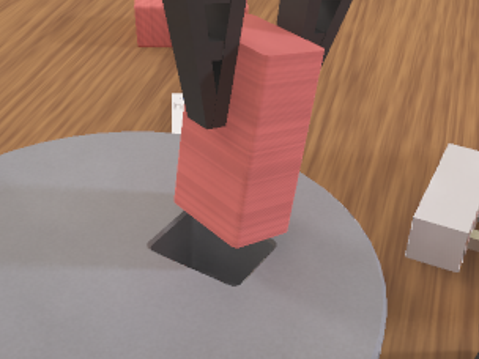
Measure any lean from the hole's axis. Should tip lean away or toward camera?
away
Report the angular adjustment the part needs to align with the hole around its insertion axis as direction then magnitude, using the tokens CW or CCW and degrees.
CCW 18
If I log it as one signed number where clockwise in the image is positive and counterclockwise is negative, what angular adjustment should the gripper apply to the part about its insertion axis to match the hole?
-18°
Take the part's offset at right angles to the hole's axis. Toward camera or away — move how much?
5 mm toward the camera.
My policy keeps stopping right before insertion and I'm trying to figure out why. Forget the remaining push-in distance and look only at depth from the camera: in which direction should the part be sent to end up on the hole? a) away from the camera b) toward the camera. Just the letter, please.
b
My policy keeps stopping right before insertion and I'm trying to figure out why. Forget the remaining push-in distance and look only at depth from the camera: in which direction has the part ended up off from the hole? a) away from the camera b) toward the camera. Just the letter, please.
a
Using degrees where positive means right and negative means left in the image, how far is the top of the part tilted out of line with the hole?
8°
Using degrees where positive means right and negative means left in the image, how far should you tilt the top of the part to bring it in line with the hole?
-8°
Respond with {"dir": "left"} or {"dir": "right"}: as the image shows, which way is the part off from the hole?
{"dir": "right"}
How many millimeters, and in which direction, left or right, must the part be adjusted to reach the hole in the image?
4 mm, left
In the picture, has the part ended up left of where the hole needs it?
No
